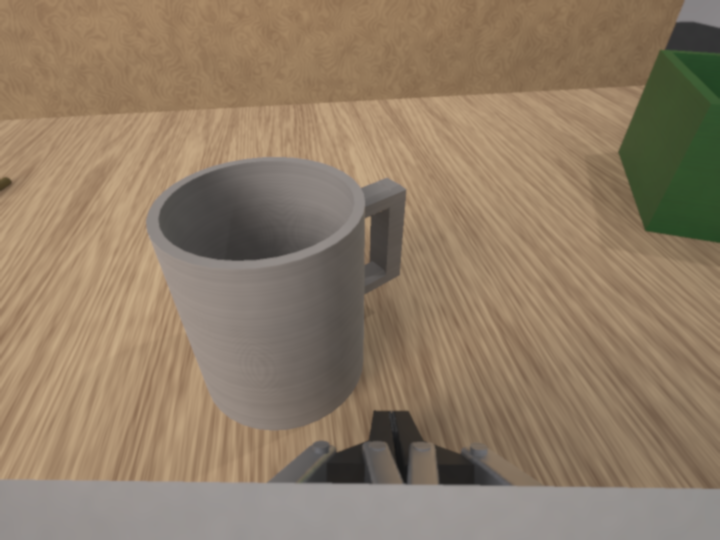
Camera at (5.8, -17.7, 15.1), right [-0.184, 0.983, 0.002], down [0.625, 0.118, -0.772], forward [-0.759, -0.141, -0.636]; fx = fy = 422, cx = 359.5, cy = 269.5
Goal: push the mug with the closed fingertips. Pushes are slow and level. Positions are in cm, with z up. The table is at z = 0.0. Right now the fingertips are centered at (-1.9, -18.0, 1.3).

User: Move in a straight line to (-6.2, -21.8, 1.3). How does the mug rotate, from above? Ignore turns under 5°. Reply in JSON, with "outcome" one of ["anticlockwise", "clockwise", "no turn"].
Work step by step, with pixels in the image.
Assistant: The push goes from (390, 438) to (317, 331).
In the image, it goes mostly up.
The center of mass is at (290, 296). Projected to the push's height, it's at (295, 333).
The push's line passes right of the center of mass.
Pushing up, right of the center of mass, turns it counterclockwise.
Answer: {"outcome": "anticlockwise"}

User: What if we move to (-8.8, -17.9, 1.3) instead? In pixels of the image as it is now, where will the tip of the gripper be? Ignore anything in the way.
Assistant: (413, 301)

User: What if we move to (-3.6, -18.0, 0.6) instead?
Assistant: (395, 404)

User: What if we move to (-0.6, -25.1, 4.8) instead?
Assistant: (151, 374)
